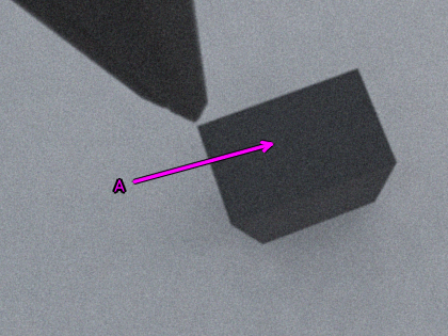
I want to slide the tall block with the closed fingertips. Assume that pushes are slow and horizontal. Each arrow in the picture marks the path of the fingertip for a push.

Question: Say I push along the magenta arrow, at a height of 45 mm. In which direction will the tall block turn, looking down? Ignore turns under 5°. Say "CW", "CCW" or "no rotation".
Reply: CW
